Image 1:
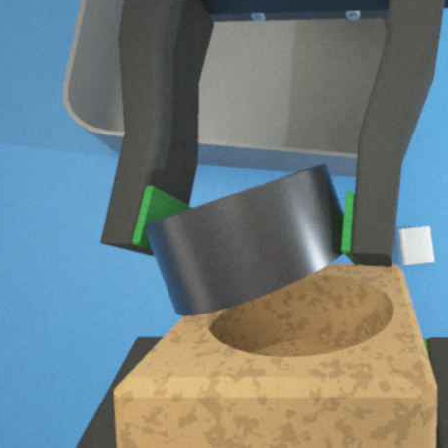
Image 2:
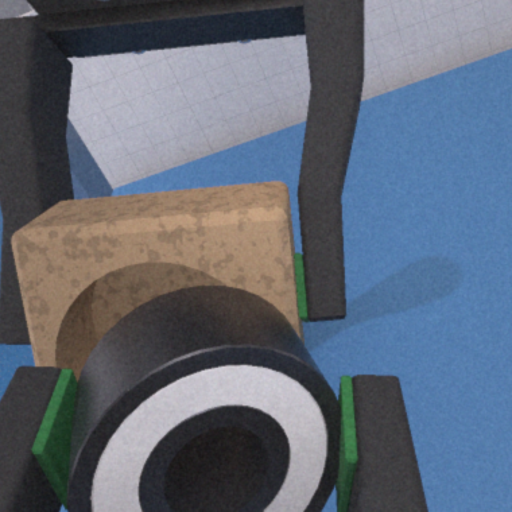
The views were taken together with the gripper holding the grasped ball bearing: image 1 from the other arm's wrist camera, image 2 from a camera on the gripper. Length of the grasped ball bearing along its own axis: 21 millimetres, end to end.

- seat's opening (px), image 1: x=303, y=306
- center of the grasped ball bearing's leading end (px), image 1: x=268, y=270
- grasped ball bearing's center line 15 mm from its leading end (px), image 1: x=248, y=213
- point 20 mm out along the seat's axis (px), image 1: x=302, y=226
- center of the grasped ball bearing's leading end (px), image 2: x=196, y=392
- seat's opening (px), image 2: x=161, y=363
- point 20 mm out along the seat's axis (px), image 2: x=133, y=431
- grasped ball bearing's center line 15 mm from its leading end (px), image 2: x=211, y=449
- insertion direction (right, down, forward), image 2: [0.02, -0.17, 0.99]
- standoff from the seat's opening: 8 mm
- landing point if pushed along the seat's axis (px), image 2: x=203, y=366
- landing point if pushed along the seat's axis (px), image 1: x=269, y=303

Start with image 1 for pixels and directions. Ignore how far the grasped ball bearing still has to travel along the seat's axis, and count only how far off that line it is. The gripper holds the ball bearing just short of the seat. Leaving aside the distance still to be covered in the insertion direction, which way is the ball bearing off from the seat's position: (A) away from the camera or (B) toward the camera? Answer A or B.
A

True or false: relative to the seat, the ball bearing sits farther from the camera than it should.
True

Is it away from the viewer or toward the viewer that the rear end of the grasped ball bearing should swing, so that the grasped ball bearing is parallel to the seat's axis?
toward

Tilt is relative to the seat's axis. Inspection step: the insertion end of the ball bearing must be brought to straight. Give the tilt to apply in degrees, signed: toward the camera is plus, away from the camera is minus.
-7°

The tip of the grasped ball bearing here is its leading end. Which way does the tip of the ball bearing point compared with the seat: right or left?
Right

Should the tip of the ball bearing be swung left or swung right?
It should be swung left.

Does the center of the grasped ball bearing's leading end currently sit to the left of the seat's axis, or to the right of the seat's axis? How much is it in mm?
8 mm left

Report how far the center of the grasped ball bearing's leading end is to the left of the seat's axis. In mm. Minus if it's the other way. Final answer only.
8
